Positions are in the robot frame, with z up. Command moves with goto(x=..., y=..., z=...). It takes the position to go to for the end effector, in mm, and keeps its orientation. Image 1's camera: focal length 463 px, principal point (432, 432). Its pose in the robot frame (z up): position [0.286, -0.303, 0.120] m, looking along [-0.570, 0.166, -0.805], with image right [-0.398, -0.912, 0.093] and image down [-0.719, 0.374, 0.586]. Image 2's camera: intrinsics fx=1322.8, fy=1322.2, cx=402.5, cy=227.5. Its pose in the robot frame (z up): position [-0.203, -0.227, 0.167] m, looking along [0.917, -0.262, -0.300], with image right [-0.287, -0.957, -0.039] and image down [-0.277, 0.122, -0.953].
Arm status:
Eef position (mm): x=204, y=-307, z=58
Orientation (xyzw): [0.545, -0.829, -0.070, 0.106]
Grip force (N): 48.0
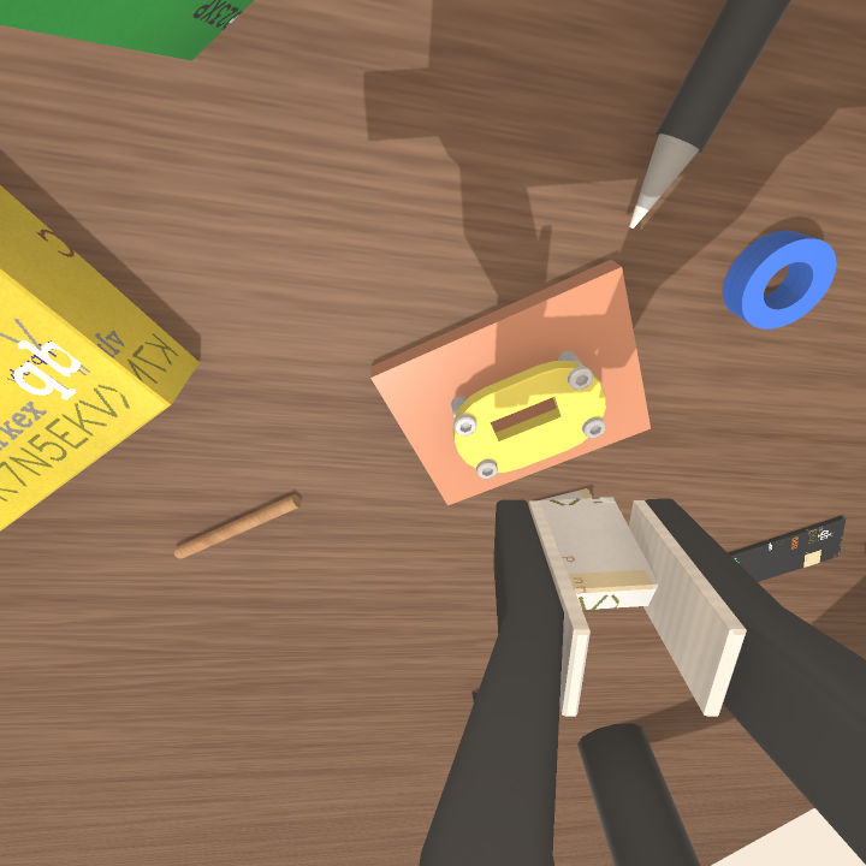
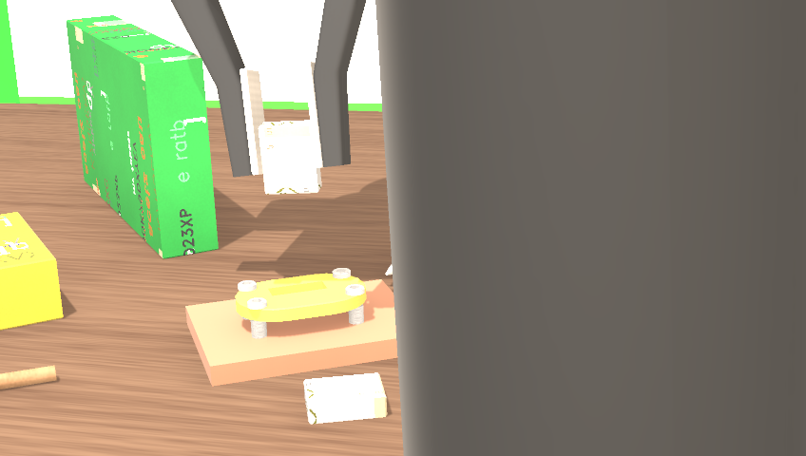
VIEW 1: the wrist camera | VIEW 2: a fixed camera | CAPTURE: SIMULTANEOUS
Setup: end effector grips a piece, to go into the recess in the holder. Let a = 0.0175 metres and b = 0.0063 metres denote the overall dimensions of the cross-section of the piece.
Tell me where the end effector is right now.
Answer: x=204, y=-307, z=58

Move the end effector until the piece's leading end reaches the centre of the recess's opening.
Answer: goto(x=205, y=-306, z=24)
